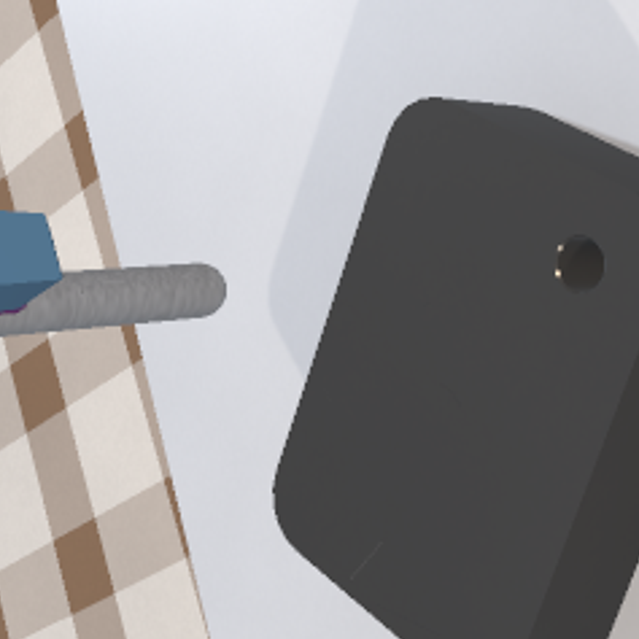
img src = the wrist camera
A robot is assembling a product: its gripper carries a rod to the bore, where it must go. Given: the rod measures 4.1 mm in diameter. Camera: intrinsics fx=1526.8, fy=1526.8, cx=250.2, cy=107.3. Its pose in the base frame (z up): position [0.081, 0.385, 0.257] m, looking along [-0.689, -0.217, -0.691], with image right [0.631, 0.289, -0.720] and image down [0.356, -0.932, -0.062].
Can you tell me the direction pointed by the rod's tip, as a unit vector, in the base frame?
[-0.01, 0.04, -1.00]
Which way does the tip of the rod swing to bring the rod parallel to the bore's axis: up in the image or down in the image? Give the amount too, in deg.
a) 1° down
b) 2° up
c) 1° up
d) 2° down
d
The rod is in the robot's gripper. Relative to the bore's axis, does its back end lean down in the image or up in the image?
down
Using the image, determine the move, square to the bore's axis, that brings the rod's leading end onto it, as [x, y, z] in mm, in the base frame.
[2.1, 2.6, 0.0]
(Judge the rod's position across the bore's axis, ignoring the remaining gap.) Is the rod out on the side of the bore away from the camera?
Yes
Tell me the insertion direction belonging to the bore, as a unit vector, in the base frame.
[0.00, 0.00, -1.00]
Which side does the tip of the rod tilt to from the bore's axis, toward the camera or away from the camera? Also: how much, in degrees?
0°
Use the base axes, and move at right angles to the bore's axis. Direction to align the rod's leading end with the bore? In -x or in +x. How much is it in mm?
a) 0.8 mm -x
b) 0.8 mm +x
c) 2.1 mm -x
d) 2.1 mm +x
d
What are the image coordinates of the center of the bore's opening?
x=579, y=264
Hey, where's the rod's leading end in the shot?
x=219, y=288
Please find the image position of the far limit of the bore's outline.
x=556, y=265
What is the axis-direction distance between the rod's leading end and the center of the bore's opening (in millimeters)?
44.1 mm
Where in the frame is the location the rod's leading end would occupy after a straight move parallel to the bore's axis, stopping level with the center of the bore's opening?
x=553, y=279
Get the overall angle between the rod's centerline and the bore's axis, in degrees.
2°
